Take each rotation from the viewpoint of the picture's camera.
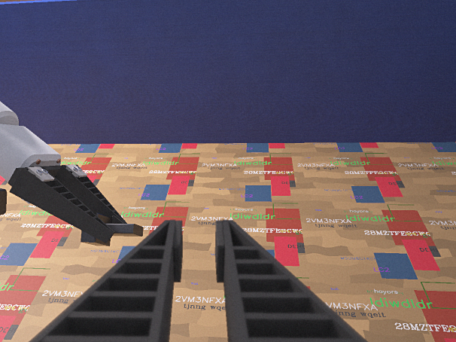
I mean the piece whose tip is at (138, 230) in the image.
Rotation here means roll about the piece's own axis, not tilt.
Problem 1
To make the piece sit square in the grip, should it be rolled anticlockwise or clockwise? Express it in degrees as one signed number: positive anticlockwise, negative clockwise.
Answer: 19
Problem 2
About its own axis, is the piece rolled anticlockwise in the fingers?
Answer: no
